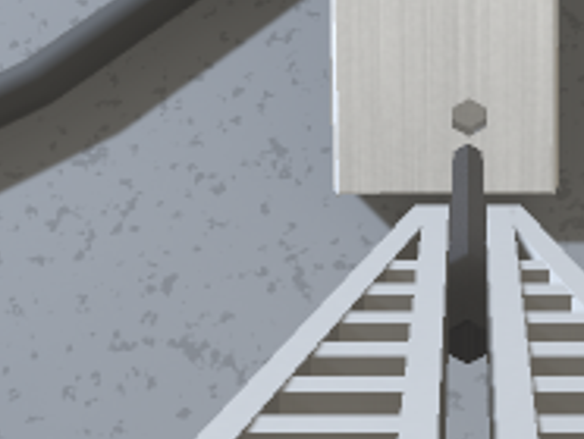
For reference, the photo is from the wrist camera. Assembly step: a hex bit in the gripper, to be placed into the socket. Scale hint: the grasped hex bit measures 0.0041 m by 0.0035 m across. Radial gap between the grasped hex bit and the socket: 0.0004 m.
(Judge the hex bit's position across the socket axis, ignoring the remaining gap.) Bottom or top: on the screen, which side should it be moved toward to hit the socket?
top
